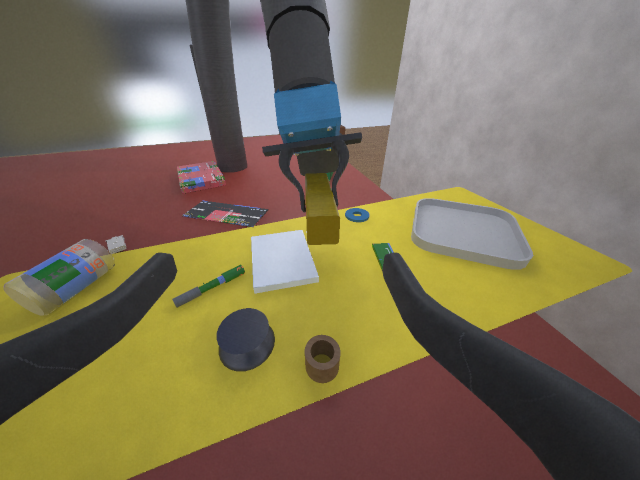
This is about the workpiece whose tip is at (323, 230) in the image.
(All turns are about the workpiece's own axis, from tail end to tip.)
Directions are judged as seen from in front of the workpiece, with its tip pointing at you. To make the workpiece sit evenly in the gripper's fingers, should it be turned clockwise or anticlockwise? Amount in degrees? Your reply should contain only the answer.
anticlockwise, 6.6°

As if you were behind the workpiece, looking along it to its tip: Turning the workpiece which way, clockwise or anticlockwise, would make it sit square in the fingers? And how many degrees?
clockwise, 6.6°

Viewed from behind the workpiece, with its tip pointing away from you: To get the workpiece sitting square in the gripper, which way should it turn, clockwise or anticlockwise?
clockwise
